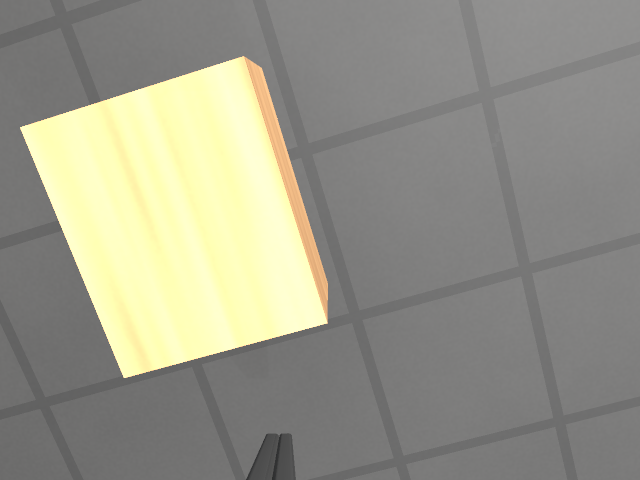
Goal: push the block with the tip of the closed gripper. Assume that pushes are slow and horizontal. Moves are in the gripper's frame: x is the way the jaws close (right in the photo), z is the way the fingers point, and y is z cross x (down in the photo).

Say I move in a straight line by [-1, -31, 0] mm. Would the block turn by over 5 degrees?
Yes.
